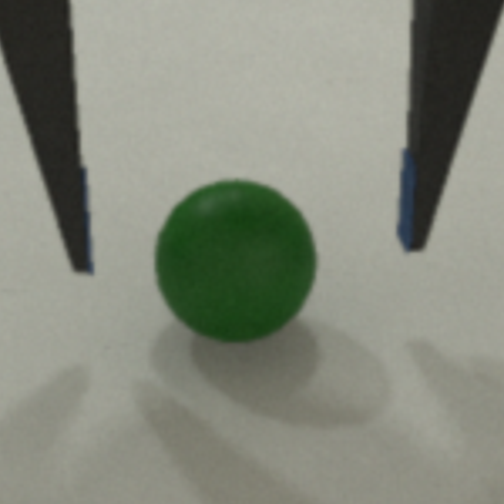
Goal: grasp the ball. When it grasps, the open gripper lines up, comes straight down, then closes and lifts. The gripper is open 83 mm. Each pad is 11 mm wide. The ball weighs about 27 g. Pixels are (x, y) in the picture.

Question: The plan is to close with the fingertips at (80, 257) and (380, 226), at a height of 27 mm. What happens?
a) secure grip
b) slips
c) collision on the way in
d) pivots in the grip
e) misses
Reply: a
